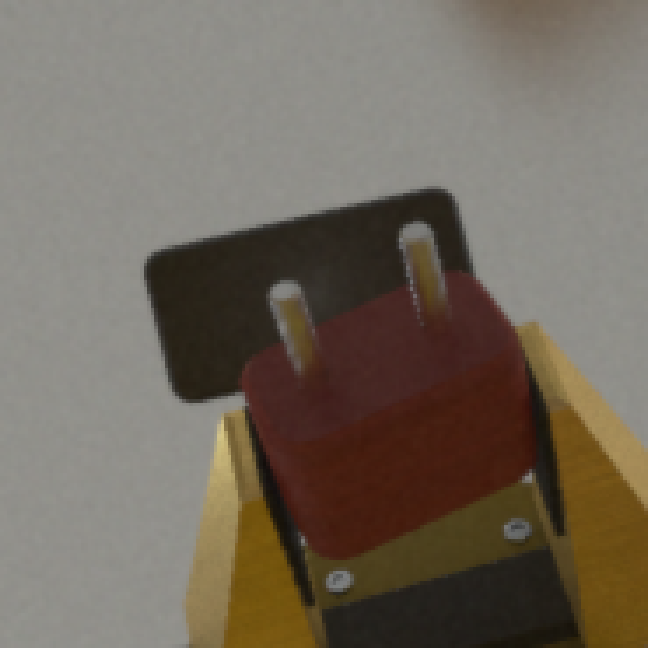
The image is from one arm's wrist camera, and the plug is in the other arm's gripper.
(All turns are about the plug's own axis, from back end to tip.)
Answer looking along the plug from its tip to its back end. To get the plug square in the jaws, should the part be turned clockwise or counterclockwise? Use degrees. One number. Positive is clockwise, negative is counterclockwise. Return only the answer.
10.8

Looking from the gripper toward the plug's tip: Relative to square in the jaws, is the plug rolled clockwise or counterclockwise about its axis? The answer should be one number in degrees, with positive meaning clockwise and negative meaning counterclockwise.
10.8

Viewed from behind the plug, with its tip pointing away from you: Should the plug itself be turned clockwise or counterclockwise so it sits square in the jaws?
counterclockwise
